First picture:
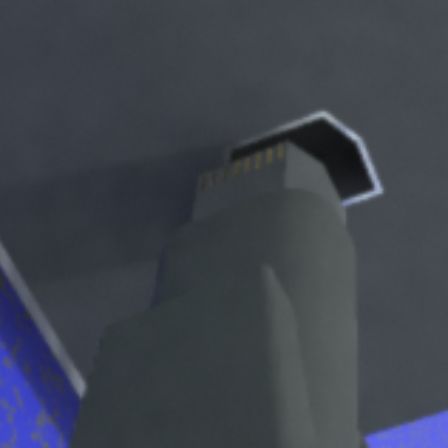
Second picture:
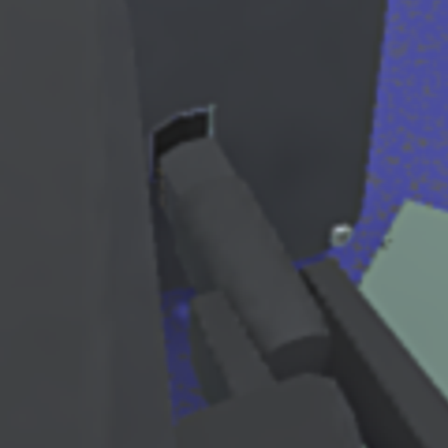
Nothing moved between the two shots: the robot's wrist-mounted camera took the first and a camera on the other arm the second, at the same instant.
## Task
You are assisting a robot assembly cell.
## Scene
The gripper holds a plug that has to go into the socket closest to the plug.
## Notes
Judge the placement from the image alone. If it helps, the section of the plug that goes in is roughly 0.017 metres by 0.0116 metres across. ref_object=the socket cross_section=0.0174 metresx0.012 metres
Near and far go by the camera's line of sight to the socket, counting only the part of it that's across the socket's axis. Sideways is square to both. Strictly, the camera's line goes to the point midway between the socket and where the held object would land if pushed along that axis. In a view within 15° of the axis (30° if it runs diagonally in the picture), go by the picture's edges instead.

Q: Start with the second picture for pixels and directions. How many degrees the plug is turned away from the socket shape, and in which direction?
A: 3° counterclockwise

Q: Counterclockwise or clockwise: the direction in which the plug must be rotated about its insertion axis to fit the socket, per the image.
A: clockwise

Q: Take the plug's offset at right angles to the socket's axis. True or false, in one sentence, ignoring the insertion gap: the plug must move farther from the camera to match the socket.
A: False, it must not move farther from the camera.

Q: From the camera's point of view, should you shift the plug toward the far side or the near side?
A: The near side

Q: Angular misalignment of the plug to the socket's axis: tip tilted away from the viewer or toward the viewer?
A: Toward

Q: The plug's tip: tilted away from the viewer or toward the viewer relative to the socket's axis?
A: Toward
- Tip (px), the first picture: [263, 195]
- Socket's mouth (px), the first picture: [294, 173]
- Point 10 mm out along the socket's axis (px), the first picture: [296, 214]
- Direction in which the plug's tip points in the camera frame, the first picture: [0.06, -0.60, 0.80]
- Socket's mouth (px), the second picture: [181, 150]
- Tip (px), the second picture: [185, 172]
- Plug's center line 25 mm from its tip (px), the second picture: [232, 258]
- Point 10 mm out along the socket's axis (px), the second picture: [198, 180]
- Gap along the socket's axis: 0.002 m
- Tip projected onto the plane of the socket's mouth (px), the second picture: [181, 166]
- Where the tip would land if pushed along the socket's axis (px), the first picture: [263, 186]

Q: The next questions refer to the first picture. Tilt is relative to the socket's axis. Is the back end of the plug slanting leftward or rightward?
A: It slants leftward.

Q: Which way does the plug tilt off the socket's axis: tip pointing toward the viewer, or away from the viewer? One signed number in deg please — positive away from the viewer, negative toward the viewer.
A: -2

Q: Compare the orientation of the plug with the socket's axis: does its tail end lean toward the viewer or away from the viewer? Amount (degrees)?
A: Away, 2°
